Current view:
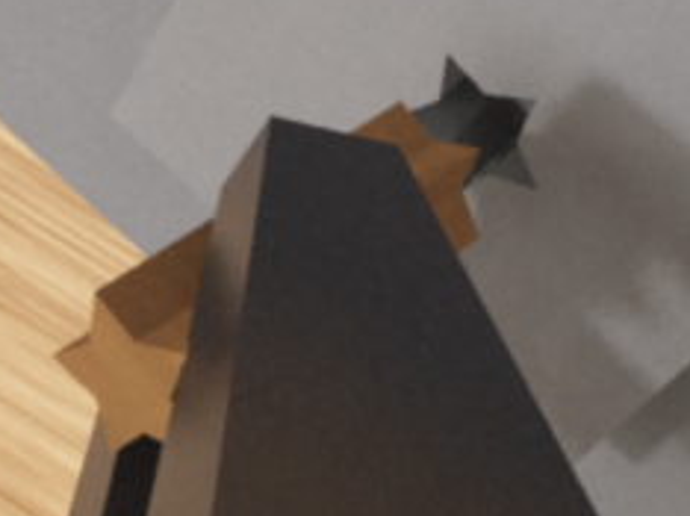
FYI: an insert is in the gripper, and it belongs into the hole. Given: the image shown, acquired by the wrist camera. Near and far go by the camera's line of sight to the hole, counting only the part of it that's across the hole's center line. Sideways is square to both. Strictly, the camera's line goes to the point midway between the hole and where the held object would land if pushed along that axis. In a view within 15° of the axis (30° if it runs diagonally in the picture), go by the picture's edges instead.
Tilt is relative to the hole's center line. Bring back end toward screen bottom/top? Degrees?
Toward screen bottom, 6°
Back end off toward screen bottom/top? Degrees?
Toward screen top, 6°
